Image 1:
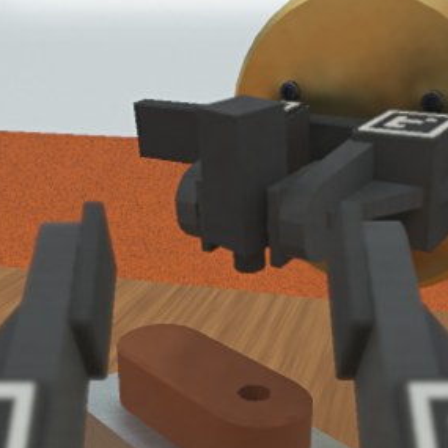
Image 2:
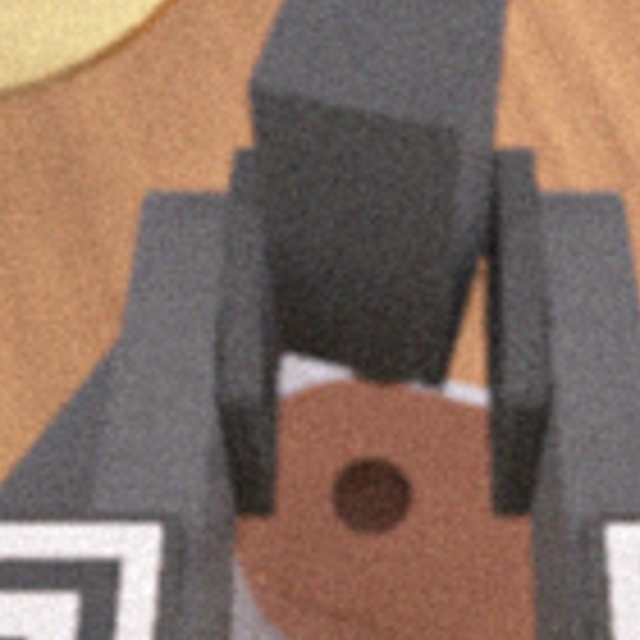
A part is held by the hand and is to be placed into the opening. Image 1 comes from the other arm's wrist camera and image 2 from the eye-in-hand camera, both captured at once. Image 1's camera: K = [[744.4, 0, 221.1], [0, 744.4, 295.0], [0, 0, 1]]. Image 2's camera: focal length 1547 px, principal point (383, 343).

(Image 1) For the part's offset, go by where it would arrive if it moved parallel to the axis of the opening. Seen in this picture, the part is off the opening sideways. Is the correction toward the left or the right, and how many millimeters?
Toward the right, 1 mm

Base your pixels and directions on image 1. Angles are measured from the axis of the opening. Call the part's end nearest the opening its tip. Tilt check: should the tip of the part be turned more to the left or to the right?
left

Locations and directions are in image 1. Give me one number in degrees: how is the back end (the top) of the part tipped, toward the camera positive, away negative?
+6°

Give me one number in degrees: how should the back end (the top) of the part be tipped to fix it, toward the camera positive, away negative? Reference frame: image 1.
-6°
